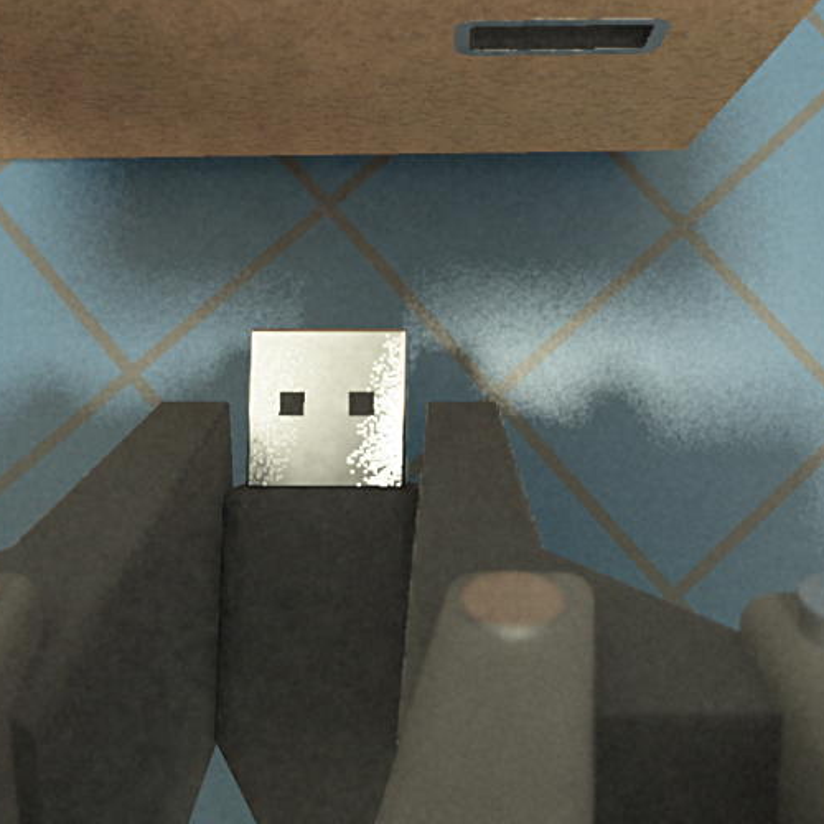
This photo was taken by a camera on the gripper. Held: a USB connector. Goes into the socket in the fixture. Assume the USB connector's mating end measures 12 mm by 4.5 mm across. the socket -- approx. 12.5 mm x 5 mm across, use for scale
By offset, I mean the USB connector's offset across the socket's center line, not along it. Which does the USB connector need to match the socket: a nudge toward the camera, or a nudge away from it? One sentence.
It needs a nudge toward the camera.

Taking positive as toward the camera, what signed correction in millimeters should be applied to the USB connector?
+14 mm

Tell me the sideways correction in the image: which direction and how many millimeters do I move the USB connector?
Right, 17 mm
